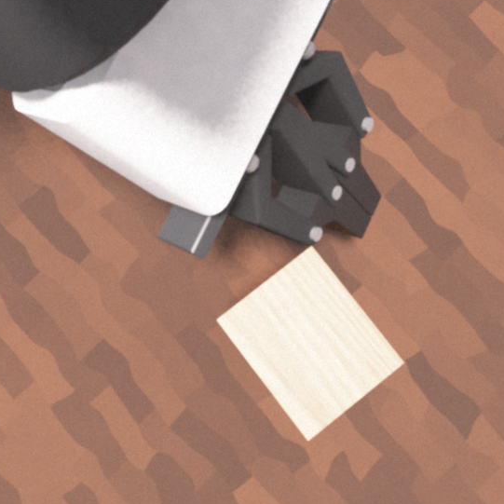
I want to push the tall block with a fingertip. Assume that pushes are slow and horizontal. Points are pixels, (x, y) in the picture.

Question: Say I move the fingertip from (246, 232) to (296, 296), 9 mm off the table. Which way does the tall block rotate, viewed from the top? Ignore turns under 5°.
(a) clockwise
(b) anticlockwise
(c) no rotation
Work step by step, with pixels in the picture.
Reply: In the picture, it goes mostly down.
The center of mass is at (293, 331). Projected to the push's height, it's at (284, 326).
The push's line passes right of the center of mass.
Pushing down, right of the center of mass, turns it clockwise.
Answer: a
